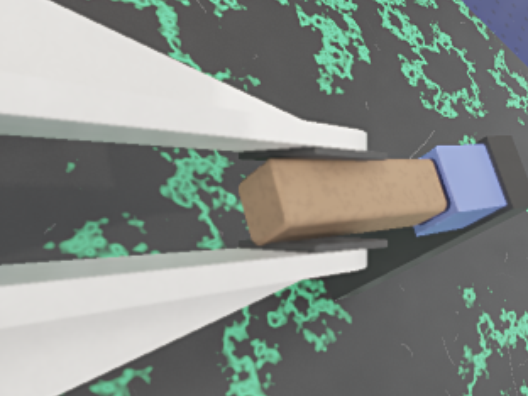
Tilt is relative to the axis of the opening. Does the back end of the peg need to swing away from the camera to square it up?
Yes

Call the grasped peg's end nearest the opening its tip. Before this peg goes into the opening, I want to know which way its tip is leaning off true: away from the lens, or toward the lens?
Away from the lens

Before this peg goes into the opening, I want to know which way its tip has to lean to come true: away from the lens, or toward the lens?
Toward the lens

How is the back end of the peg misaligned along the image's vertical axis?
Tilted up

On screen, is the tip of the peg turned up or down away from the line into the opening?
down

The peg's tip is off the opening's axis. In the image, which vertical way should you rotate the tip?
Up

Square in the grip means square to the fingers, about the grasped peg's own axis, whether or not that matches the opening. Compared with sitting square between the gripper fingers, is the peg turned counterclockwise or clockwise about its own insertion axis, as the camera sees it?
Counterclockwise
